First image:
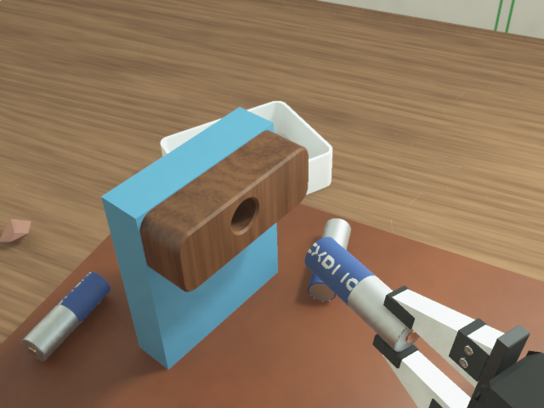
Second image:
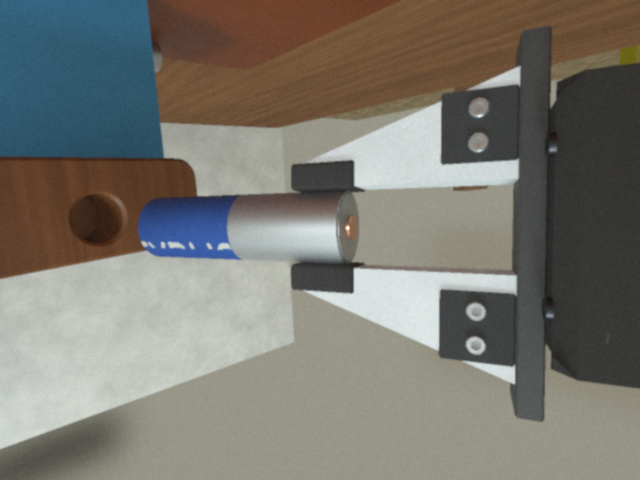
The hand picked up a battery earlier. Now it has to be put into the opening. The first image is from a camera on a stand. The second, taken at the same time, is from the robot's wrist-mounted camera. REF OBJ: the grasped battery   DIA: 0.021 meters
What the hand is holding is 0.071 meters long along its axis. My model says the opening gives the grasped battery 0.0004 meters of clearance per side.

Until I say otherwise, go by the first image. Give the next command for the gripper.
Tilt the battery's rear end 11° toward the top of the picture and 8° further from the camera, pivoting on its tip. Shift the battery 3 mm toward the bottom of the picture and 1 mm nearer to the camera. Then guide it straight in.
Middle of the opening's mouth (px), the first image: (245, 216)
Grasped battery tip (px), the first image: (319, 252)
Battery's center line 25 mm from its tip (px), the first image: (349, 279)
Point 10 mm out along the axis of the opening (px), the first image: (258, 223)
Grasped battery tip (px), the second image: (161, 227)
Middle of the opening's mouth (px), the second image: (99, 218)
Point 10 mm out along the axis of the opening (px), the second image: (111, 219)
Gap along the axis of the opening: 52 mm
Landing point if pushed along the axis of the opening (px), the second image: (93, 222)
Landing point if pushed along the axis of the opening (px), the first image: (248, 212)
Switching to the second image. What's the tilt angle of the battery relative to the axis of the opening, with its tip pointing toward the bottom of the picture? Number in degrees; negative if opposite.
3
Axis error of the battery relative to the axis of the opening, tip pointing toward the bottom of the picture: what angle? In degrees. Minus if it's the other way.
3
